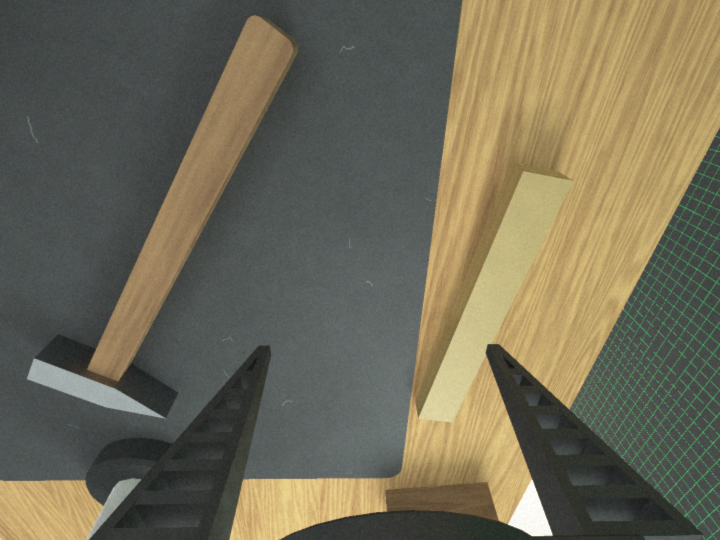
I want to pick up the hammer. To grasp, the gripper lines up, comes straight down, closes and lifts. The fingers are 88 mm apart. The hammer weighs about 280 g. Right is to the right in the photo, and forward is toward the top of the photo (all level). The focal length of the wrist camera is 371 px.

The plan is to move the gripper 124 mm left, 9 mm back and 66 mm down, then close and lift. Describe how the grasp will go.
It swings in the fingers, since they grip too far from its center of mass.

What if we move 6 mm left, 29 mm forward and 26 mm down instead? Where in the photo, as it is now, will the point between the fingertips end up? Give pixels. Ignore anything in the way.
(363, 255)

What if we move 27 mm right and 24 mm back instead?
(438, 389)

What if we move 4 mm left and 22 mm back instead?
(367, 386)

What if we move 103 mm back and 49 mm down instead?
(370, 412)
